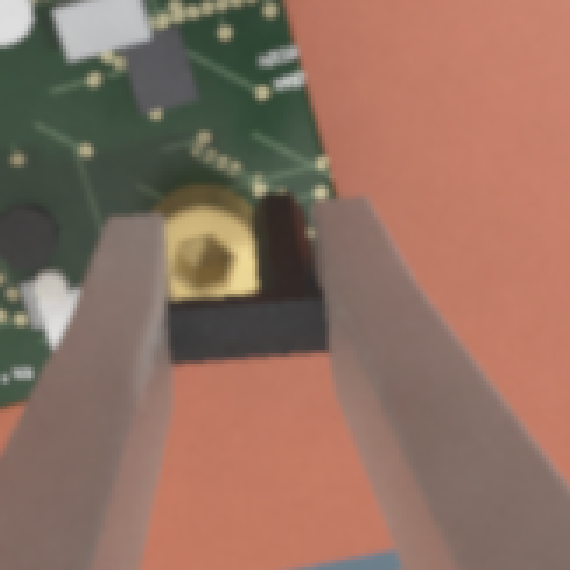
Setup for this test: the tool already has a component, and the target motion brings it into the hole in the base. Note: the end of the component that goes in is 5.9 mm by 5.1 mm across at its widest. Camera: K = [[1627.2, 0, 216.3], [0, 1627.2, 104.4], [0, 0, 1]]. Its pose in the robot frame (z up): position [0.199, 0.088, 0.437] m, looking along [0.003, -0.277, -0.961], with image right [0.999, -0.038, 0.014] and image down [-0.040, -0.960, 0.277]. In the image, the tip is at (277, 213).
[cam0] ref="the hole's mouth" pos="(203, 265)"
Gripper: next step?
Tilt the component's tail end 2 degrees away from the camera, pivoting on its tip. Roll it 11 degrees counterclockwise, as seen from its tail end. Move the component 9 mm left and 7 mm away from the camera. Then guide it straight in.

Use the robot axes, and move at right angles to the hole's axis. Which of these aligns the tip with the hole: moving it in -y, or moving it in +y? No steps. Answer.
-y

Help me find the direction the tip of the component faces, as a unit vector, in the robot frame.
[0.01, -0.04, -1.00]

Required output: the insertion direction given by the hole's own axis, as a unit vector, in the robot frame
[0.00, 0.00, -1.00]

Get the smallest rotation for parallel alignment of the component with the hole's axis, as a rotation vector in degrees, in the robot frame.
[2, 0, 0]

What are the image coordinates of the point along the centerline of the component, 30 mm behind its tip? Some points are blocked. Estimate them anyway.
(292, 314)

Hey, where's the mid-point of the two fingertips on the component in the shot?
(242, 261)

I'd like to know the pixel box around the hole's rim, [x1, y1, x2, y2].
[176, 239, 231, 290]

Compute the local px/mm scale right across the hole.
8.9

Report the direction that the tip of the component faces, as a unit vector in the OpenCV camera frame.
[-0.01, -0.24, 0.97]

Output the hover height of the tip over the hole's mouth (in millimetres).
4 mm

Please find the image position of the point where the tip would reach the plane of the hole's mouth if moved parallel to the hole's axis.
(275, 199)
